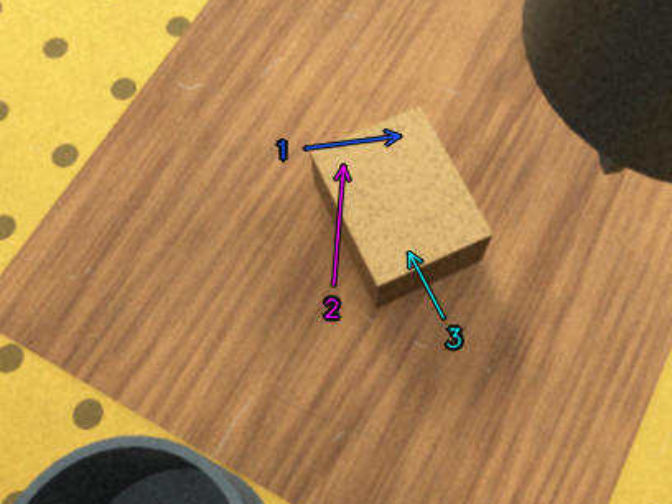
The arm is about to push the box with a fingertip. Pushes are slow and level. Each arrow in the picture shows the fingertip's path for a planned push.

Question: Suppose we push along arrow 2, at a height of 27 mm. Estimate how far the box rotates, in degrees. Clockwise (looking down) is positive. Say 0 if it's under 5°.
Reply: 19
